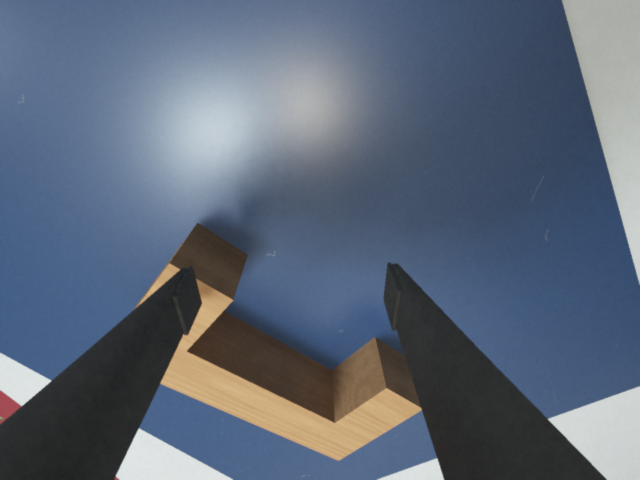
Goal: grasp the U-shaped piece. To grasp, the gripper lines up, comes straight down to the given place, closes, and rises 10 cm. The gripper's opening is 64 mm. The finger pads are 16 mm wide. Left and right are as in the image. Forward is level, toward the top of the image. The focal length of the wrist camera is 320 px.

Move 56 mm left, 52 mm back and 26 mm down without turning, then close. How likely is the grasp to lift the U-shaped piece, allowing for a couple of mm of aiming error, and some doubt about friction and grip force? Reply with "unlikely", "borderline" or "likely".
unlikely

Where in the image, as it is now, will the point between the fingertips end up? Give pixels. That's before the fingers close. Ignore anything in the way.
[186, 335]

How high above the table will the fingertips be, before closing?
6 mm

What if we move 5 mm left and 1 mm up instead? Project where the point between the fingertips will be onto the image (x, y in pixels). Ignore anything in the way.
[275, 284]

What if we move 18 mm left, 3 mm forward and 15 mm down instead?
[245, 253]

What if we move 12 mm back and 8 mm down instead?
[294, 294]

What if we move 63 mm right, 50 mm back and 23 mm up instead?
[467, 429]

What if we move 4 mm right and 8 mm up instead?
[301, 297]

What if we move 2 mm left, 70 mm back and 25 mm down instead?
[296, 360]

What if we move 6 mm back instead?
[292, 297]

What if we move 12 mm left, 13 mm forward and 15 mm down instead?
[260, 230]
